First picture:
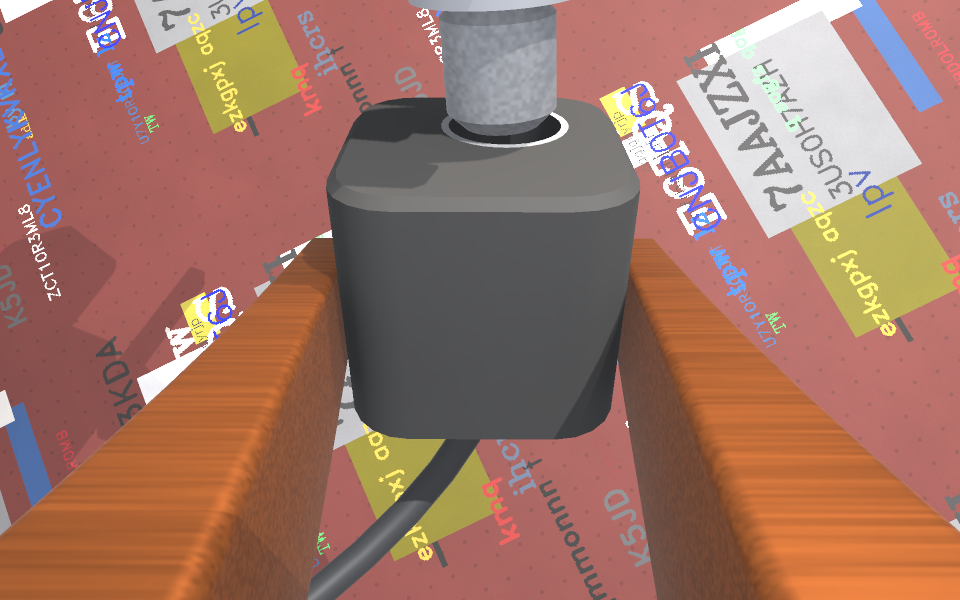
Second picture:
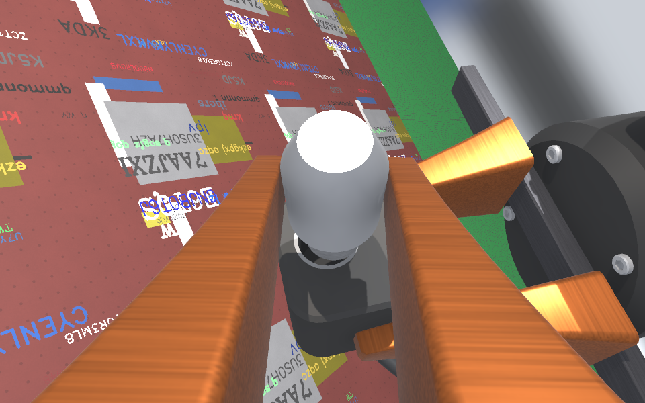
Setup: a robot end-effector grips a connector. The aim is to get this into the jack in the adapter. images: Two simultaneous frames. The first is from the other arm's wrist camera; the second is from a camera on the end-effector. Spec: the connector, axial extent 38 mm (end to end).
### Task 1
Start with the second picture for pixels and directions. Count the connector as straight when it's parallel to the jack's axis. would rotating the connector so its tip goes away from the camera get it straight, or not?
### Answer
no

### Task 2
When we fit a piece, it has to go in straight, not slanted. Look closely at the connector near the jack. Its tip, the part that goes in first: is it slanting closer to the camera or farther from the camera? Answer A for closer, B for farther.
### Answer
B

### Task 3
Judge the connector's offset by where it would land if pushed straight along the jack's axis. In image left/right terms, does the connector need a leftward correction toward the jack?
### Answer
Yes

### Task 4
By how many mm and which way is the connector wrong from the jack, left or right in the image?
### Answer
1.6 mm right

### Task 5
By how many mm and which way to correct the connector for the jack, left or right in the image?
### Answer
1.6 mm left
